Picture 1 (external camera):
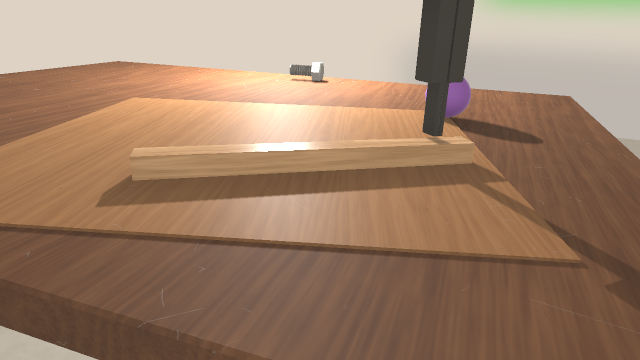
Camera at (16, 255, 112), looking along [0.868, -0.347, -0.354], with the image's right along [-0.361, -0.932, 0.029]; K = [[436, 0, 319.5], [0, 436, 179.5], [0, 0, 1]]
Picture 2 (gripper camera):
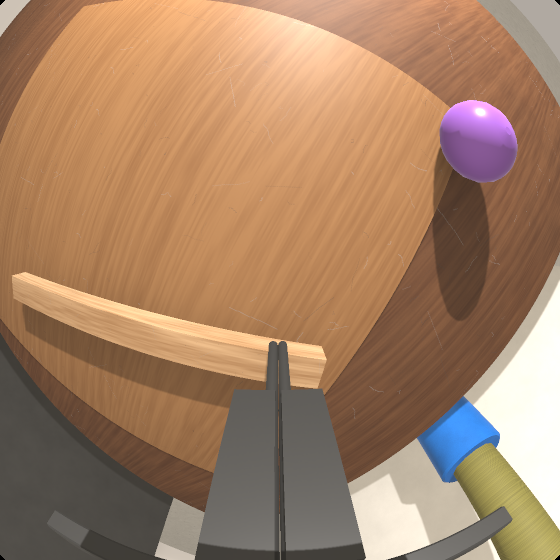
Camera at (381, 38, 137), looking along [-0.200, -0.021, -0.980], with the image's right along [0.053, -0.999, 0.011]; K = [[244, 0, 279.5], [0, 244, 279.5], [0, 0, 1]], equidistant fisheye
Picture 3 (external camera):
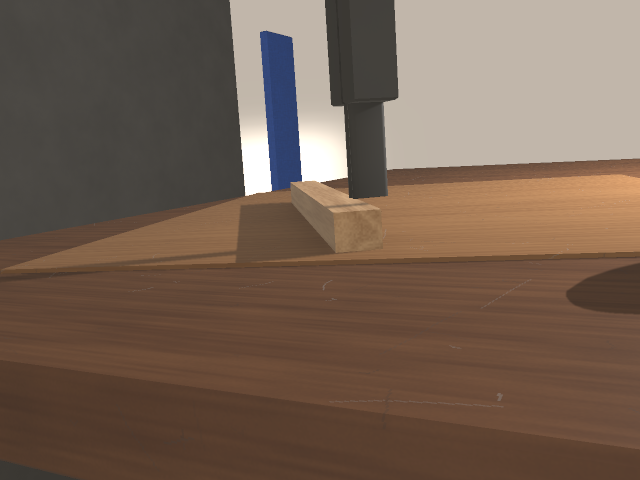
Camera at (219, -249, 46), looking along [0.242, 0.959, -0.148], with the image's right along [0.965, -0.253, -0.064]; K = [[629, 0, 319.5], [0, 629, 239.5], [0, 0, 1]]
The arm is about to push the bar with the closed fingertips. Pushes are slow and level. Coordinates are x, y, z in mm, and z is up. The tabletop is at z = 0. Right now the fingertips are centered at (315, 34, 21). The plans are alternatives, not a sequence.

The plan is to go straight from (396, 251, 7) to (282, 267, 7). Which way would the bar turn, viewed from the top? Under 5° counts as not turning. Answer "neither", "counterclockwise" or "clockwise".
counterclockwise

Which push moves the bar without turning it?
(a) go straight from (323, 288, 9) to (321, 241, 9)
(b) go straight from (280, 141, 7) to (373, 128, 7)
(a)

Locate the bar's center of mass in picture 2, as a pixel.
(120, 323)

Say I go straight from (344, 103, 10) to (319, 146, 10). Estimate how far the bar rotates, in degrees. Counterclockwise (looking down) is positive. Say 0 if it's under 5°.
0

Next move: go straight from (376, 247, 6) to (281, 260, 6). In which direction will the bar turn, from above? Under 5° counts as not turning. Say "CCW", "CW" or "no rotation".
CCW

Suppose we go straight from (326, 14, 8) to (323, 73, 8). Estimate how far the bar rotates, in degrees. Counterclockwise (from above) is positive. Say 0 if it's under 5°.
0

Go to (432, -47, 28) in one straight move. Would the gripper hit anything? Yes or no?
No

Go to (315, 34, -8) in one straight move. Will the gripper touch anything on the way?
Yes
